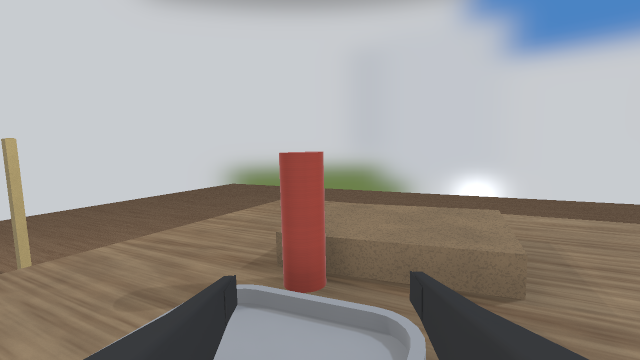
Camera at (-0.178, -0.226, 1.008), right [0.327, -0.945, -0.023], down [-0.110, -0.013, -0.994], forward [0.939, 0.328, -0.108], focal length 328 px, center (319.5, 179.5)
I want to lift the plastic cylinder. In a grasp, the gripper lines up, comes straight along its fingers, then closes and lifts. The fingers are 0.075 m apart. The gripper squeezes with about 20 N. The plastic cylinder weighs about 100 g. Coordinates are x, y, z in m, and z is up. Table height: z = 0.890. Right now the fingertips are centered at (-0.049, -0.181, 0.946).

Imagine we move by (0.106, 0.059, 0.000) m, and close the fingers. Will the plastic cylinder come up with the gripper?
No.

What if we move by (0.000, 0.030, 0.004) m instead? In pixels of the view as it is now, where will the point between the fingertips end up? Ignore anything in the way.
(262, 272)

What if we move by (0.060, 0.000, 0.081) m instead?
(353, 110)

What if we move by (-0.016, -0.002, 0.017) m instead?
(315, 262)
